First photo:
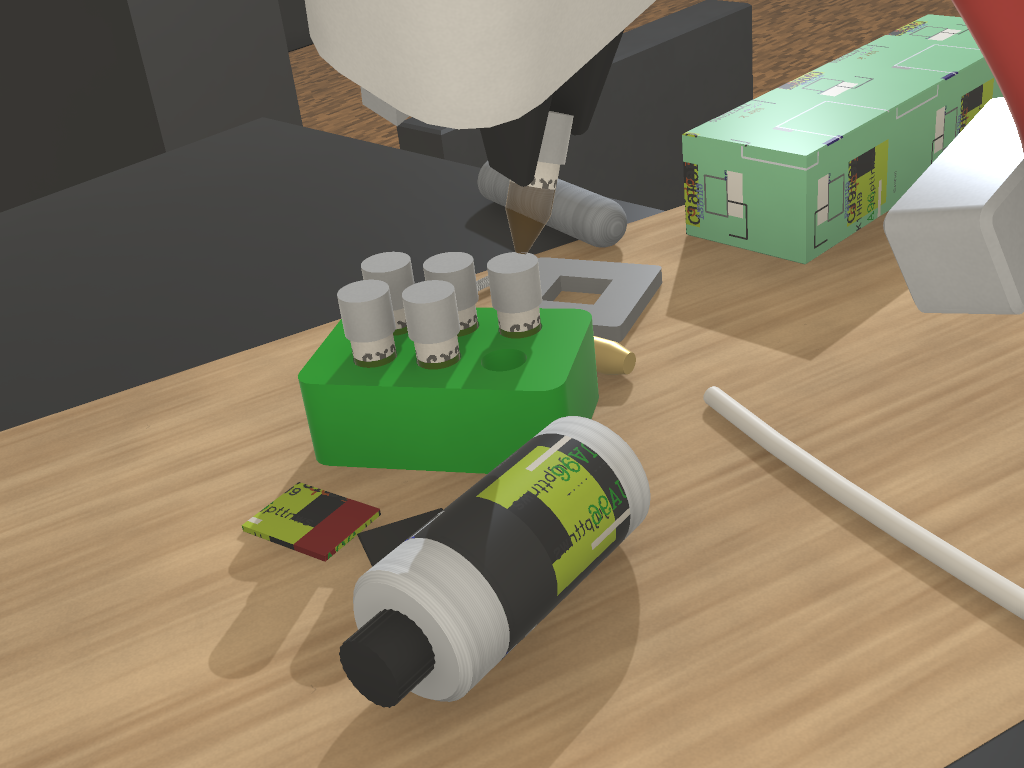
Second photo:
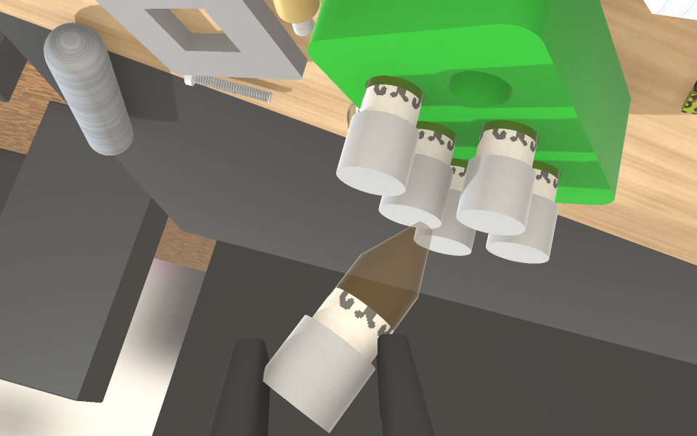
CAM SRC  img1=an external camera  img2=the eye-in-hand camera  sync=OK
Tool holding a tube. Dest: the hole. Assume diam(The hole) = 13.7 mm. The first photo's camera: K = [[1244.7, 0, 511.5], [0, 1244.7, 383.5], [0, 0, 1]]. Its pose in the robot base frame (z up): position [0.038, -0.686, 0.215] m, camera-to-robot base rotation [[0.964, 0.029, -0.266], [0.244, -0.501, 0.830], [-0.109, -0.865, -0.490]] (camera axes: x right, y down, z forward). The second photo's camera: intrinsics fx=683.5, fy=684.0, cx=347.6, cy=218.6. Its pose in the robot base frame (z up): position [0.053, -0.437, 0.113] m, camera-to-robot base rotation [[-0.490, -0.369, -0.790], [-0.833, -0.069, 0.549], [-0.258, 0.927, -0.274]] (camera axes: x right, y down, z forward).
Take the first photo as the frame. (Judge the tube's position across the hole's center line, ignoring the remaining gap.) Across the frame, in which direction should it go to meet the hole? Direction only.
left

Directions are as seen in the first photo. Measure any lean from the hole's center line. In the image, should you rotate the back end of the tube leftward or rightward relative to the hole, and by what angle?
Leftward, 16°

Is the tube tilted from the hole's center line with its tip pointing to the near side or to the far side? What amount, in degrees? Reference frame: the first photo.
Near side, 15 degrees

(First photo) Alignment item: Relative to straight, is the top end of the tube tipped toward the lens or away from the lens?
The top end is tipped 15° away from the lens.

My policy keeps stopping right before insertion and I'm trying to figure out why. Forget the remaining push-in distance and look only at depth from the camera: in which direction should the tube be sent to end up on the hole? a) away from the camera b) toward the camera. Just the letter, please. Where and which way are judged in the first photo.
a

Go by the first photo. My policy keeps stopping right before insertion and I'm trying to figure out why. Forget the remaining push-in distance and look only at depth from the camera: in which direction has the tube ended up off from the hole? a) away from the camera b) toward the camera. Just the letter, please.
b
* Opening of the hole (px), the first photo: (503, 359)
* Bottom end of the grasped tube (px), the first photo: (520, 252)
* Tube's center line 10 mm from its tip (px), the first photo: (527, 217)
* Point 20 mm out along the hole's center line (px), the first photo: (495, 298)
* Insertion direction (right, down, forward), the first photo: [0.11, 0.86, 0.49]
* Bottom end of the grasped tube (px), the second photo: (425, 227)
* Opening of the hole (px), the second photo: (479, 88)
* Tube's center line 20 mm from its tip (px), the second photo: (360, 314)
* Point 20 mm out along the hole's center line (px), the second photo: (459, 176)
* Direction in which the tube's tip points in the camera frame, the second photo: [0.60, -0.76, 0.24]
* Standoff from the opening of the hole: 34.4 mm
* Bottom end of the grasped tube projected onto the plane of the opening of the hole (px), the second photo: (465, 65)
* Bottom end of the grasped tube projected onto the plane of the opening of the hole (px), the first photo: (533, 360)
